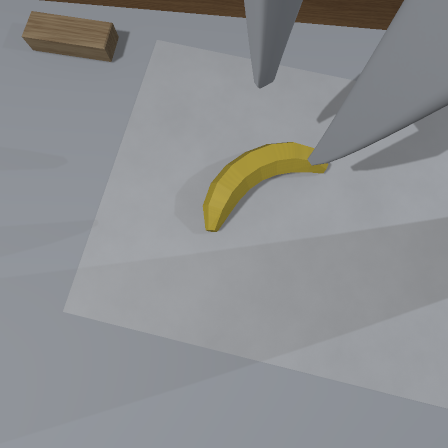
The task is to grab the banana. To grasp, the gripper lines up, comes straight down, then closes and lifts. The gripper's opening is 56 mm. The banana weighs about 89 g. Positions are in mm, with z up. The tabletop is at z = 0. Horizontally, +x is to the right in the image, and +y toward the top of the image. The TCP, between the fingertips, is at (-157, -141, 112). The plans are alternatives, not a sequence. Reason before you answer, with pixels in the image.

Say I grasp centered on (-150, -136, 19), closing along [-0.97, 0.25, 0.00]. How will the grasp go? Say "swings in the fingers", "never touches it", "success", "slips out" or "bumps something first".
Open fingertips: (244, 164) and (299, 177)
Their height above the table: 19 mm
Way in: a finger hits the banana at (246, 154).
Answer: bumps something first

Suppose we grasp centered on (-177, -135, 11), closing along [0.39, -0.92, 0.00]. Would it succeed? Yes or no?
Open fingertips: (233, 149) and (255, 197)
Their height above the table: 11 mm
Way in: clear.
The fingers overlap it by 19 mm from their tips.
Width at the pads: 38 mm
Once gripped, the pads press on it about 10° from head-on.
Weight: about 89 g
Center of mass: (257, 173), 13 mm horizontally from the middle of where it's gripped
The pads can hold that.
Answer: Yes

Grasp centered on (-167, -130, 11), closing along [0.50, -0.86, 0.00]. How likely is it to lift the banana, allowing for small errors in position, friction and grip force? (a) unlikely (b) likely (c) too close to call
Open fingertips: (240, 147) and (268, 191)
Their height above the table: 11 mm
Way in: clear.
The fingers overlap it by 20 mm from their tips.
Width at the pads: 35 mm
Once gripped, the pads press on it head-on.
Weight: about 89 g
Center of mass: (257, 173), 8 mm horizontally from the middle of where it's gripped
The pads can hold that.
Answer: b

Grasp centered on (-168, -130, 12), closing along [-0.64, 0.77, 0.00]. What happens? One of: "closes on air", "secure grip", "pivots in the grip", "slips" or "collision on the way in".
Open fingertips: (235, 148) and (270, 188)
Their height above the table: 12 mm
Way in: clear.
The fingers overlap it by 18 mm from their tips.
Width at the pads: 36 mm
Once gripped, the pads press on it about 10° from head-on.
Weight: about 89 g
Center of mass: (257, 173), 8 mm horizontally from the middle of where it's gripped
The pads can hold that.
Answer: secure grip

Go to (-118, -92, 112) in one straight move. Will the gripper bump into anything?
Path of the gripper's tip: (289, 119) to (344, 53)
Height above the table: 112 mm to 112 mm
Nothing is in the way.
Answer: No.
